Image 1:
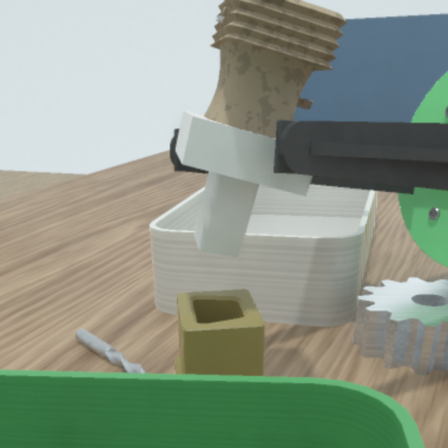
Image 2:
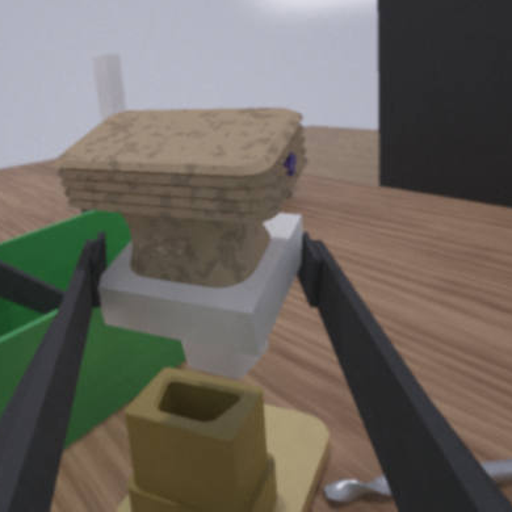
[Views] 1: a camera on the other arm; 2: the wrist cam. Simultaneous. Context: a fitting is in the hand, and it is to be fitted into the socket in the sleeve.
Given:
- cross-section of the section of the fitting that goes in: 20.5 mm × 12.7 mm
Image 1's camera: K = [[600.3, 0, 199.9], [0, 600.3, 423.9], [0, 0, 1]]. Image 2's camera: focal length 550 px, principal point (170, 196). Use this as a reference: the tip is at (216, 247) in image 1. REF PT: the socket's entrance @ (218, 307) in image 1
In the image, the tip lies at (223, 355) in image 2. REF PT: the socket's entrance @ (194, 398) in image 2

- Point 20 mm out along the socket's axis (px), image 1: (217, 239)
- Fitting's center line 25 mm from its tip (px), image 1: (238, 159)
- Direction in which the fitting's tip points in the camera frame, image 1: [-0.24, 0.85, 0.46]
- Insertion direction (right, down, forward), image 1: [0.03, 0.85, 0.52]
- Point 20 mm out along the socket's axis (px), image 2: (187, 330)
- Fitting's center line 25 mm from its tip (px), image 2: (205, 276)
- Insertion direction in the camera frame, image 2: [0.10, 0.97, 0.24]
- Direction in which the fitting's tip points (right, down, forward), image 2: [0.21, 0.85, 0.48]
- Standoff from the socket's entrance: 0.0152 m
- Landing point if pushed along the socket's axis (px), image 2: (227, 408)
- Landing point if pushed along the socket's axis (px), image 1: (216, 296)

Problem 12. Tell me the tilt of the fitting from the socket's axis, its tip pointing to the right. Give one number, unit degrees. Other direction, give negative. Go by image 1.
-15.8

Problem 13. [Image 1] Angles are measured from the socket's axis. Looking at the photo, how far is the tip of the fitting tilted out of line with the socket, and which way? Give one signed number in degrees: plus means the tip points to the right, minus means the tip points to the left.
-15.8°

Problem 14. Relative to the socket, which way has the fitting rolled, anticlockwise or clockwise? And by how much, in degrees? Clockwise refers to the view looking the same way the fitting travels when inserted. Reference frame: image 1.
0.5° clockwise

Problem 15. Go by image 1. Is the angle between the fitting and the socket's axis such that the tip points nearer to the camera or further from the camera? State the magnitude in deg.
3.5° nearer

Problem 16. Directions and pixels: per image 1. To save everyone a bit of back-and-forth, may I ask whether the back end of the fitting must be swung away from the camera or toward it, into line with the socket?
Toward

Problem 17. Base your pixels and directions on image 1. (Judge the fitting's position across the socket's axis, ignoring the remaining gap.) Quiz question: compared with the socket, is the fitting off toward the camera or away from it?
Away from it

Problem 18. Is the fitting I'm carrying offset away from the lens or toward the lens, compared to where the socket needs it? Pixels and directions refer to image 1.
It's offset away from the lens.

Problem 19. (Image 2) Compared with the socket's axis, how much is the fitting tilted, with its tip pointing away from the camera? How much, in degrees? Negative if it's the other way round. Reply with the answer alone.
15.1

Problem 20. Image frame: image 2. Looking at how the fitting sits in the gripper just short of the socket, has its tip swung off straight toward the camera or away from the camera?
Its tip has swung 15.1° away from the camera.
